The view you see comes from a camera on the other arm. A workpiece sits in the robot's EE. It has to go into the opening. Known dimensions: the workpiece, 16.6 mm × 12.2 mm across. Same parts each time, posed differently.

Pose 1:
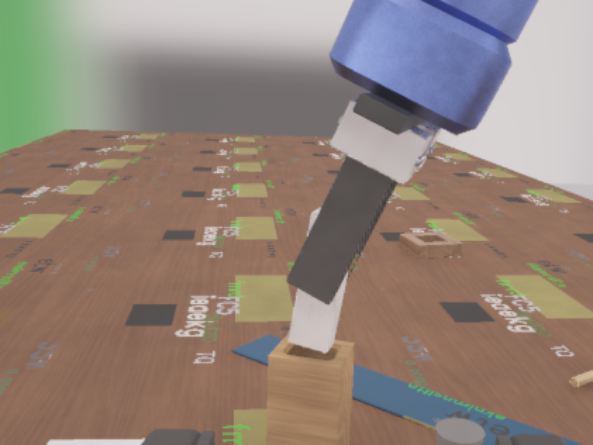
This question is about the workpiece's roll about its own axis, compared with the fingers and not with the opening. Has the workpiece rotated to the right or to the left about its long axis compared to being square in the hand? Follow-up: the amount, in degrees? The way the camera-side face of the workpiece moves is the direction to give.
0°

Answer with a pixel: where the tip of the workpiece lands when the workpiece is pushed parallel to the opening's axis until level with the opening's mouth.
(310, 352)

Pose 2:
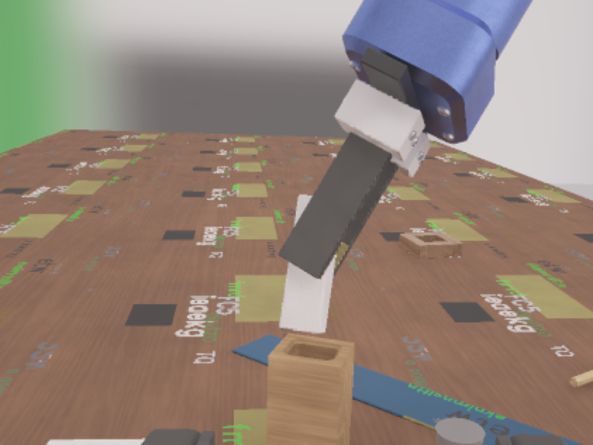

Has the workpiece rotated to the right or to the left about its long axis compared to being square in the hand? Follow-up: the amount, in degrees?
0°

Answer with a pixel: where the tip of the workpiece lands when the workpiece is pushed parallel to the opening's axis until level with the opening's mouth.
(301, 350)

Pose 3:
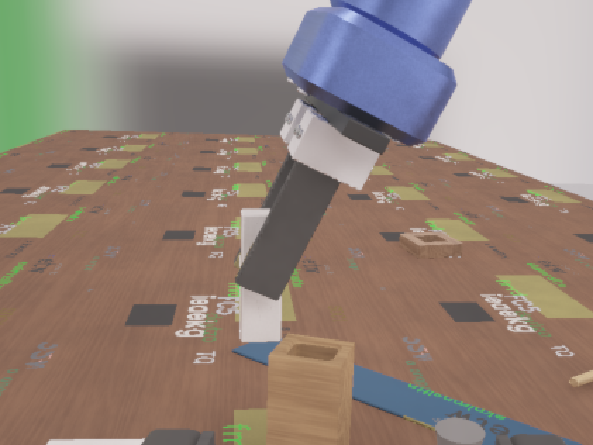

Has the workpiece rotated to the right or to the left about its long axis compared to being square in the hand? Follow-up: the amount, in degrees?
0°

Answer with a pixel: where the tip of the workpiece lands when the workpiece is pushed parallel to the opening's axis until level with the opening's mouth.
(260, 337)

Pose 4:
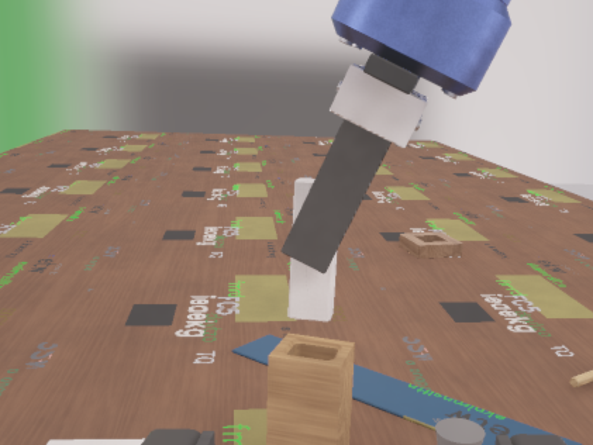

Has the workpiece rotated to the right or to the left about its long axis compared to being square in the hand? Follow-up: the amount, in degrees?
0°

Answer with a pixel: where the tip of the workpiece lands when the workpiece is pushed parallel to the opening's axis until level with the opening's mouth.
(309, 352)

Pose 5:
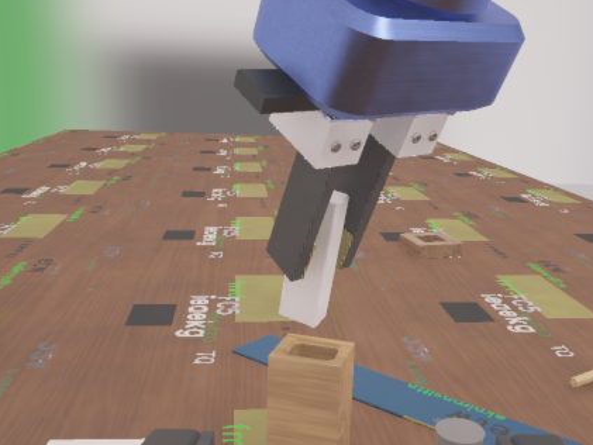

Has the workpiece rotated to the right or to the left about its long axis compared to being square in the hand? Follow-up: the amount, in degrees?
Right, 29°

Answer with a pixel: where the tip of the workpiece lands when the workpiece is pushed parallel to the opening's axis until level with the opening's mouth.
(301, 346)

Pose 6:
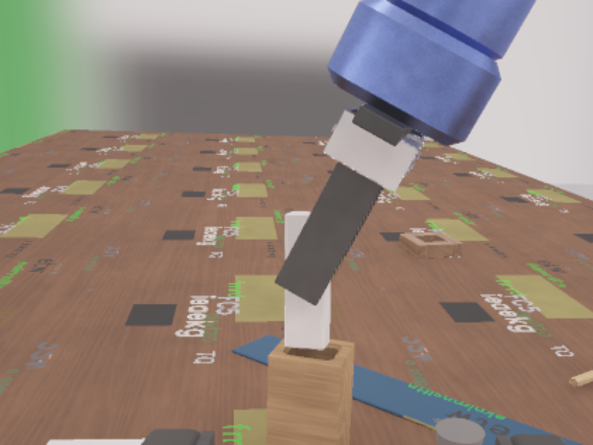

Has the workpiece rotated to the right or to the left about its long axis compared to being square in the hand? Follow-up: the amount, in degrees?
0°

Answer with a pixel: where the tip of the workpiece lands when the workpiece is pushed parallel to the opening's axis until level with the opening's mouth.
(307, 348)
